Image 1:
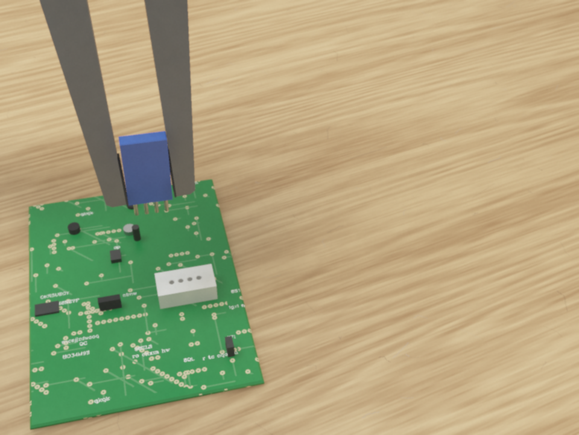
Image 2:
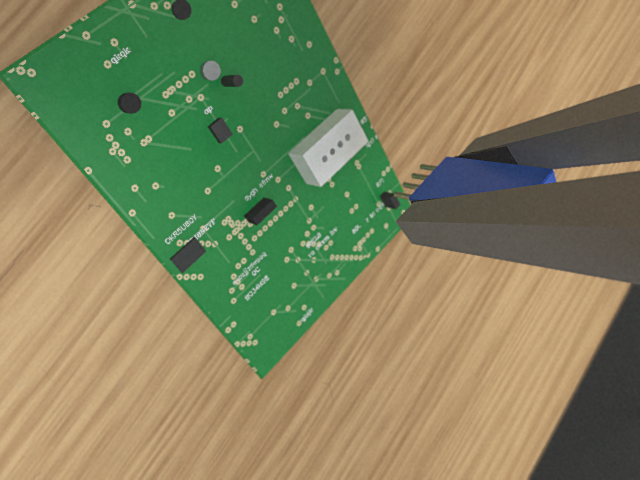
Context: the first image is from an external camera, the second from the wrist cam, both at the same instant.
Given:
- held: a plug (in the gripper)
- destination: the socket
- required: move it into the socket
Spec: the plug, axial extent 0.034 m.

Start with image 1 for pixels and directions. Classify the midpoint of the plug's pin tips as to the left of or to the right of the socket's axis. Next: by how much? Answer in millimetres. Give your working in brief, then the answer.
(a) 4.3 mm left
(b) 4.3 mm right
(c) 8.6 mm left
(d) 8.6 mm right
Tip at (151, 212), socket at (185, 279)
Gap along the axis ≈ 37.4 mm
Pushed straight in, it lands at (162, 282)
Its miss has a component of 22.7 px to the left
Scale that way ≈ 2.63 px/mm
Offset = 22.7 / 2.63 = 8.6 mm
So: c

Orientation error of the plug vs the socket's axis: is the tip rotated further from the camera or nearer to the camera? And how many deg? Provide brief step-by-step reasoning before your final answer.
Tip at (151, 212)
30 mm back along its center line: (143, 146)
If it were straight, that would be at (141, 145)
The difference has a component of 1.7 px nearer to the camera
At about 1.92 px/mm, that's 1.7 / 1.92 = 0.9 mm
Its tail end leans asin(0.9 / 30) = 2° that way, so its tip points further from the camera
So: 2° further

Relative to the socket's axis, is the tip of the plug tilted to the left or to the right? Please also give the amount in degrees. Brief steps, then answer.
Tip at (151, 212)
30 mm back along its center line: (143, 146)
If it were straight, that would be at (141, 145)
The difference has a component of 2.3 px to the right
At about 3.13 px/mm, that's 2.3 / 3.13 = 0.7 mm
Its tail end leans asin(0.7 / 30) = 1° that way, so its tip points to the left
So: 1° left
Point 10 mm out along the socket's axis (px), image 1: (183, 262)
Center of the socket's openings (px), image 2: (336, 148)
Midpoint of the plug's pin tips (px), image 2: (408, 180)
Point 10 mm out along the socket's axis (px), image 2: (358, 150)
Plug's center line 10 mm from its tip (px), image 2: (441, 185)
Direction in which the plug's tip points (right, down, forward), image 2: [-0.62, -0.20, 0.76]
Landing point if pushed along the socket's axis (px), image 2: (317, 165)
